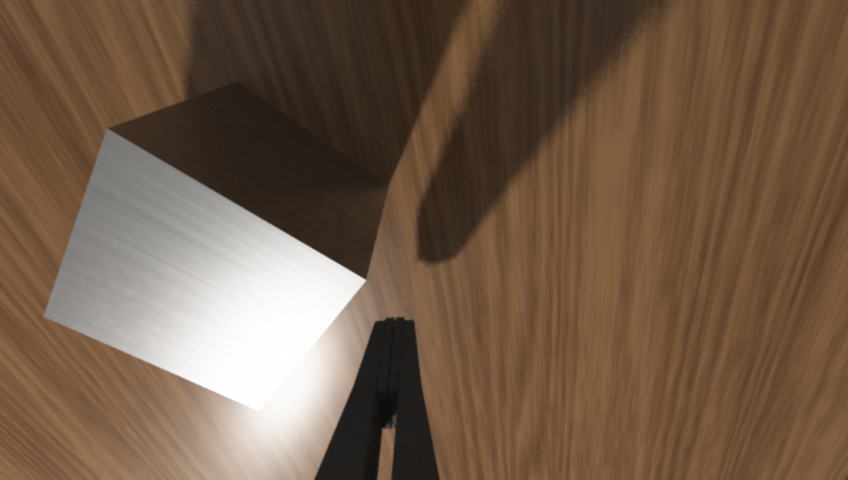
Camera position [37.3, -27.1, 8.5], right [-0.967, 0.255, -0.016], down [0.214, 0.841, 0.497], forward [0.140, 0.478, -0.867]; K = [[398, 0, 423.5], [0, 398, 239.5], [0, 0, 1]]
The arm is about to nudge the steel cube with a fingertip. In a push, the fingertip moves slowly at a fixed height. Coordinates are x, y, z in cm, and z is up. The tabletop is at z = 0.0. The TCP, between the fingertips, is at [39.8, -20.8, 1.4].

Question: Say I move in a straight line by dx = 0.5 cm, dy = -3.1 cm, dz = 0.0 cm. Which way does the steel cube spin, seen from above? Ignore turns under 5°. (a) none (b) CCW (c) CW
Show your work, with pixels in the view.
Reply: The push goes from [397, 336] to [331, 228].
In the view, it goes mostly up.
The center of mass is at [247, 239]. Projected to the push's height, it's at [255, 229].
The push's line passes right of the center of mass.
Pushing up, right of the center of mass, turns it counterclockwise.
Answer: b

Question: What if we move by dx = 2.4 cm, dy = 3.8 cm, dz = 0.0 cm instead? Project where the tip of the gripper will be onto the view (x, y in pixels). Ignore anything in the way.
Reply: [357, 446]

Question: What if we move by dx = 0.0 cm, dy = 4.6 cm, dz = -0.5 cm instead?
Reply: [442, 435]

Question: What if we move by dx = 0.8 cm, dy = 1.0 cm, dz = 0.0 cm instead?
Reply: [376, 370]

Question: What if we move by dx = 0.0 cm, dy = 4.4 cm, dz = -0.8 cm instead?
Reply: [441, 420]

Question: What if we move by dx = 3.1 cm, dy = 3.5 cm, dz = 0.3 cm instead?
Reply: [325, 454]

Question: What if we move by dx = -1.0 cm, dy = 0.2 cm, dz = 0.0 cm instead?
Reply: [440, 336]
